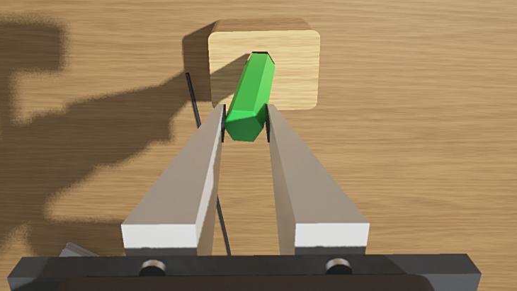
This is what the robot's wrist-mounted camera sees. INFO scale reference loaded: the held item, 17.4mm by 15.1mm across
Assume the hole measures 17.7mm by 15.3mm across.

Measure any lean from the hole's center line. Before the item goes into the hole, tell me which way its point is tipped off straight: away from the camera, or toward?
Toward

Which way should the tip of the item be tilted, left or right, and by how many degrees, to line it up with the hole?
Left, 9 degrees

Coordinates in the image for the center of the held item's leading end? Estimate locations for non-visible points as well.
(260, 65)

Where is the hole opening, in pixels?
(259, 64)

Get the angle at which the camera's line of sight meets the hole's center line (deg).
16 degrees

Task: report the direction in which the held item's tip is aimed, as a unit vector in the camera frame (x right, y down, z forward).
[0.14, -0.46, 0.88]

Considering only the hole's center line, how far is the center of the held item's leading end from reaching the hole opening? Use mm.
7 mm

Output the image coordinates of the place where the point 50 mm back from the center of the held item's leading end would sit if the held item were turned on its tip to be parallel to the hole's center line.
(264, 96)

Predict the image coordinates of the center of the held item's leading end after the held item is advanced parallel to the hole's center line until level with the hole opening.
(259, 62)
